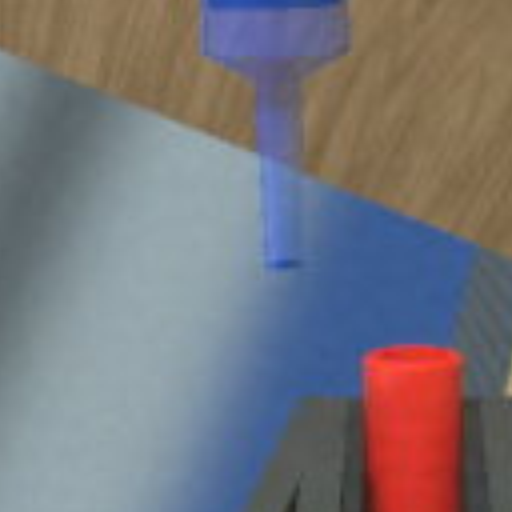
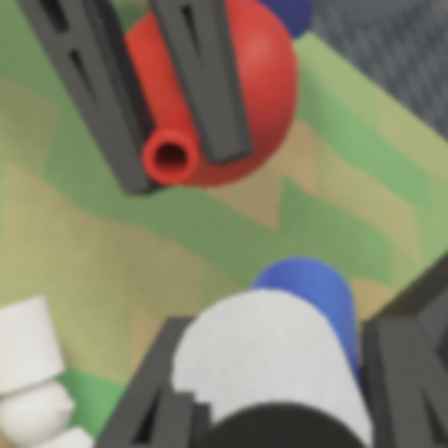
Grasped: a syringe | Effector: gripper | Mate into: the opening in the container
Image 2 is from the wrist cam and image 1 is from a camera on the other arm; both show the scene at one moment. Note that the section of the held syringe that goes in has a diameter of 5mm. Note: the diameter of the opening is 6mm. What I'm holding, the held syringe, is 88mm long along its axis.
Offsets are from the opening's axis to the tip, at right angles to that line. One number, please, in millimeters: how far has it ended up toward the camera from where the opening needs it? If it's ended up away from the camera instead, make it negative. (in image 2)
-12.5 mm
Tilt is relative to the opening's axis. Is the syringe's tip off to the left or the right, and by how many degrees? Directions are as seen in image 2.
The right, 2°
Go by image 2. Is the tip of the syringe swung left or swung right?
It's swung right.
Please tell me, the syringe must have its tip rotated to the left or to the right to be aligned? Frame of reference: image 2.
To the left.
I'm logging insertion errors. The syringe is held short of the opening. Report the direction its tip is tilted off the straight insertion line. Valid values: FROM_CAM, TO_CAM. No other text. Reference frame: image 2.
FROM_CAM
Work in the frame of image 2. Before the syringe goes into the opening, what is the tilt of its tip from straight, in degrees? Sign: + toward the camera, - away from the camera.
-5°
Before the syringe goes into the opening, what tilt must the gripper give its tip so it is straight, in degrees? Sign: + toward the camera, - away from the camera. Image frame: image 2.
+5°
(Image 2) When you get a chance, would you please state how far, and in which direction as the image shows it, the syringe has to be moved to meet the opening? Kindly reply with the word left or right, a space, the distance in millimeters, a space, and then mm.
left 25.3 mm
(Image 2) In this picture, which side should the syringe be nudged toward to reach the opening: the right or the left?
It should be nudged toward the left.
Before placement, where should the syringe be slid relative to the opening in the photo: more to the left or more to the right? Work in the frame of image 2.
It should be slid more to the left.
